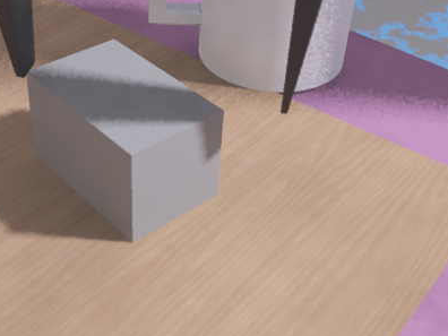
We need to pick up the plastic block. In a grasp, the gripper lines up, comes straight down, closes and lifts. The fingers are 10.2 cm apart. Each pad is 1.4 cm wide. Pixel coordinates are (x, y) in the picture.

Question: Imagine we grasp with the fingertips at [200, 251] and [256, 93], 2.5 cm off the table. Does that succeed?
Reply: No
